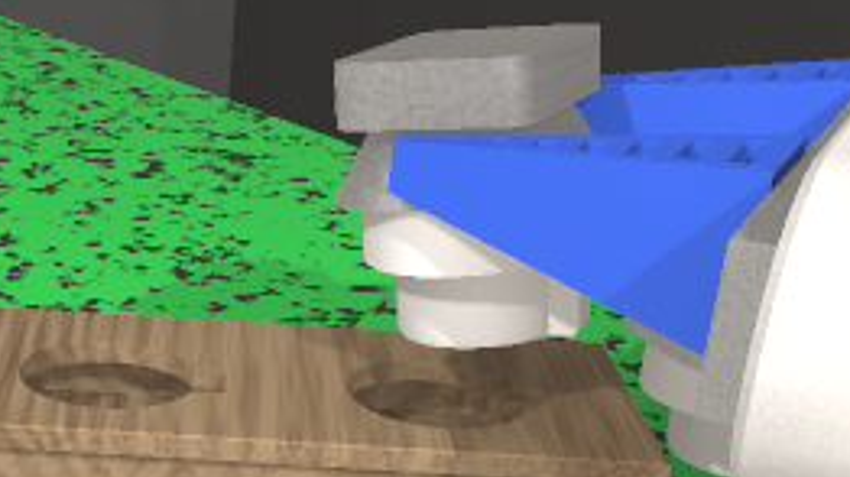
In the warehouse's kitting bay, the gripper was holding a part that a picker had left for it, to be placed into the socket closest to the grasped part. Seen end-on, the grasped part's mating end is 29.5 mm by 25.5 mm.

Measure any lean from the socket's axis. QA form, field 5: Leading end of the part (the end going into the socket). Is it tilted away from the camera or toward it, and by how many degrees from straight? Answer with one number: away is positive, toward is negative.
-4°
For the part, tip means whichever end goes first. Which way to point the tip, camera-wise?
Away from the camera.
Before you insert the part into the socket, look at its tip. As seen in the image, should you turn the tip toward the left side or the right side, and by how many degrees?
The left side, 9 degrees
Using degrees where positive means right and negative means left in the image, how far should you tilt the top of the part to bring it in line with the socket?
9°
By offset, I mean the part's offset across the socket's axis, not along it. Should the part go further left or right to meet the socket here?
left
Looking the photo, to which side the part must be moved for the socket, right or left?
Left
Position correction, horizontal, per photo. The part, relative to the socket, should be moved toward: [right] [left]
Left
